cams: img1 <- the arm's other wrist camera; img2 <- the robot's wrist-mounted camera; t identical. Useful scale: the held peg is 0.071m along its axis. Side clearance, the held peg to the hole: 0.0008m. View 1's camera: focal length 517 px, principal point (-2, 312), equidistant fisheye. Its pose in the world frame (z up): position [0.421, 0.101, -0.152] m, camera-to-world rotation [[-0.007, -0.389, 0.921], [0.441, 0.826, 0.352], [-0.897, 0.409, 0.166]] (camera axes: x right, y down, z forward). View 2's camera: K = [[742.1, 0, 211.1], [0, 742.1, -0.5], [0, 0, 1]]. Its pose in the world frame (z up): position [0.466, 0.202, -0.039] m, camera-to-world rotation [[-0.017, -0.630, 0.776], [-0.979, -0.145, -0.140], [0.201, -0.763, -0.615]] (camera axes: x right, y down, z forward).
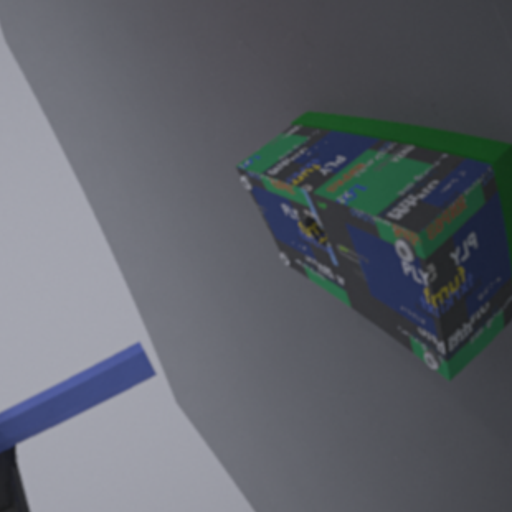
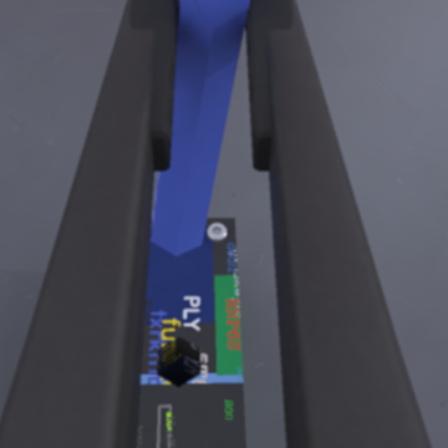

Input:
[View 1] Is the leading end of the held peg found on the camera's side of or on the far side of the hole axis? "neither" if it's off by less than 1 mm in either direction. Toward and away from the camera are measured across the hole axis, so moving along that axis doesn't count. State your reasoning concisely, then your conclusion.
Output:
View 1: leading end at (148, 358), hole at (315, 230)
View 2: leading end at (177, 230), hole at (179, 361)
Let g be the gap along the axis, d the offset away from view 1's camera, and s the offset downward in view 1
s ≈ 1.5 mm
In view 1 it looks 59.1 mm out along the axis: 0.94 g + 0.35 d = 59.1
In view 2 it looks 22.6 mm out along the axis: 0.42 g + 0.8 d - 0.42 s = 22.6
Solving: g = 64.7 mm, d = -4.9 mm
=> Camera's side

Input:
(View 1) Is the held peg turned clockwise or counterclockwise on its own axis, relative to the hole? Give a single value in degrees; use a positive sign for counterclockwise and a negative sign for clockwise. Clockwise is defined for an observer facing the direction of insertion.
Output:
-1

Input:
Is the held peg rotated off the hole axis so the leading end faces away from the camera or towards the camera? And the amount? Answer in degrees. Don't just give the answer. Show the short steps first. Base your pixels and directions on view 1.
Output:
If it were straight, the held peg would be seen about 93° from end-on
It's seen about 89° from end-on
Its back end leans 93 - 89 = 4° towards the camera, so its leading end points away from the camera
=> 4° away

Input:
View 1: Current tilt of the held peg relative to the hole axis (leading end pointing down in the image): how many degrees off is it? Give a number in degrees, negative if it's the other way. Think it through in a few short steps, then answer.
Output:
Leading end at (148, 358)
30 mm back along its center line: (56, 404)
If it were straight, that would be at (63, 413)
The difference has a component of 10.8 px up in the image
At about 3.35 px/mm, that's 10.8 / 3.35 = 3.2 mm
Its back end leans asin(3.2 / 30) = 6° that way, so its leading end points down in the image
=> 6

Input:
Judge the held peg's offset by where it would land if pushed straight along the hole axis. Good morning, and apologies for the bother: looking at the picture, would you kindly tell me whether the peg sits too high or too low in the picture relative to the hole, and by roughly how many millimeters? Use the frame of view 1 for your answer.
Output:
Too low, by 1.5 mm
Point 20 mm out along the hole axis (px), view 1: (267, 267)
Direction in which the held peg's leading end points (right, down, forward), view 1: [0.86, -0.47, -0.20]
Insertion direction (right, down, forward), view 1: [0.79, -0.57, -0.23]
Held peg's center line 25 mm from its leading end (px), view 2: (190, 145)
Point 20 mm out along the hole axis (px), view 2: (176, 321)
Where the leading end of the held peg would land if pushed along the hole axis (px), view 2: (184, 383)
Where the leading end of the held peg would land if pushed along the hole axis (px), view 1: (323, 230)

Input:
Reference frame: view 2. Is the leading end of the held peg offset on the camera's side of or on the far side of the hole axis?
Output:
Camera's side

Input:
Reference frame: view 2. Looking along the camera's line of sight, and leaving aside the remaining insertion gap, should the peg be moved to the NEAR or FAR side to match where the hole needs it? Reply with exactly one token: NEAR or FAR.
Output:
FAR

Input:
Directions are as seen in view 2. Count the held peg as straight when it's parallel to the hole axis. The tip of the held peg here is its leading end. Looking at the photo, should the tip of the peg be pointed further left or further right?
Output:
It should be pointed further right.

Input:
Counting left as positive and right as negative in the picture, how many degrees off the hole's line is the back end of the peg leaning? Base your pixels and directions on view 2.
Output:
-7°
